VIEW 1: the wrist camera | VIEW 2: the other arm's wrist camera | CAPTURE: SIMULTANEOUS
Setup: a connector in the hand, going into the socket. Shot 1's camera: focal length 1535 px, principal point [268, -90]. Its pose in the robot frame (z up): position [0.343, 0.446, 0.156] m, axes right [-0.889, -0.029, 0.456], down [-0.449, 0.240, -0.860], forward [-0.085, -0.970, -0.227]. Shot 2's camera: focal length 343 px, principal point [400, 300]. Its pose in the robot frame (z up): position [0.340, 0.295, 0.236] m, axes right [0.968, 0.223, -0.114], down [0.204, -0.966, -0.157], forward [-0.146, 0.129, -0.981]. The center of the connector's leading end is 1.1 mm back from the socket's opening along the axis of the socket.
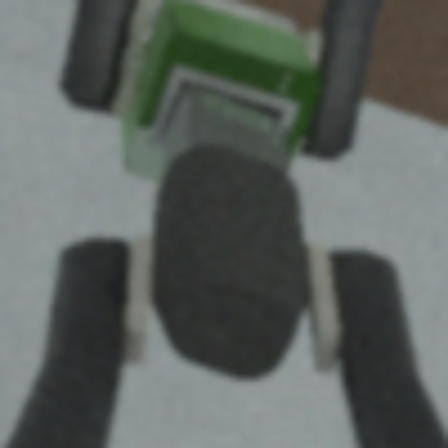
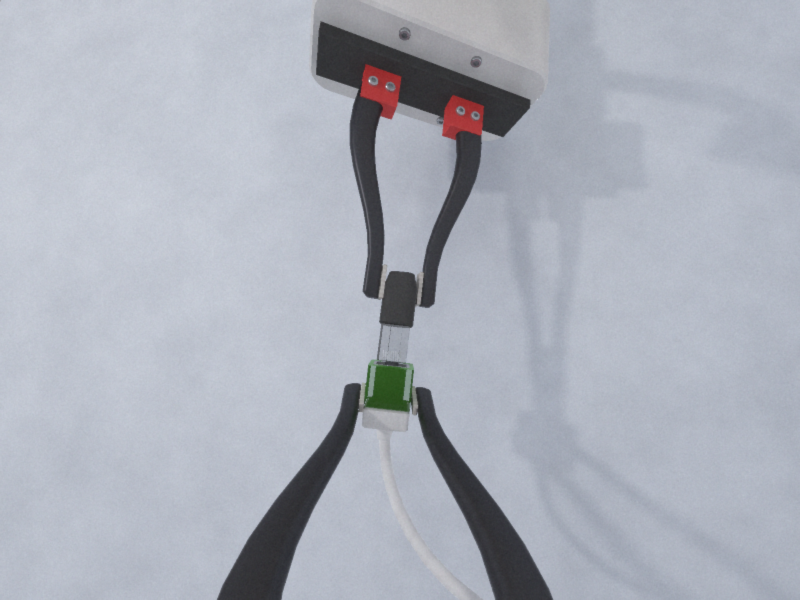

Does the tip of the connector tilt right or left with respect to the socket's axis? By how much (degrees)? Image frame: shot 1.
Right, 6°

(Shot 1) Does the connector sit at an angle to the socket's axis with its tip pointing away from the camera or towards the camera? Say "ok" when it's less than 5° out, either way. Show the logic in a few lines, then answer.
If it were straight, the connector would be seen about 20° from end-on
It's seen about 28° from end-on
Its rear end leans 28 - 20 = 8° away from the camera, so its tip points towards the camera
Final answer: Towards

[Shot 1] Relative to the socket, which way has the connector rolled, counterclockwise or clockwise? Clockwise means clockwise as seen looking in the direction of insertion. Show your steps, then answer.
Across its tip, its midline runs from [176, 108] to [272, 146]
Matched to the socket, that would run from [175, 112] to [274, 142]
So it's rolled about 4° clockwise
Final answer: Clockwise
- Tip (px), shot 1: [224, 127]
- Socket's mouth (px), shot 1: [222, 124]
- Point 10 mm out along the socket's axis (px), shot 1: [231, 155]
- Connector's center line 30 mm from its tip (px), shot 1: [230, 284]
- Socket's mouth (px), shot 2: [391, 364]
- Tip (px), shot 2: [391, 361]
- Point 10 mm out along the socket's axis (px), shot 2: [394, 339]
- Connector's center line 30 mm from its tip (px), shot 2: [400, 290]
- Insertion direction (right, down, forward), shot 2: [-0.11, 0.99, -0.03]
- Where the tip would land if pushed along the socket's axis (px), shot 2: [391, 364]
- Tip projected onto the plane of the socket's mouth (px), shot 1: [224, 124]
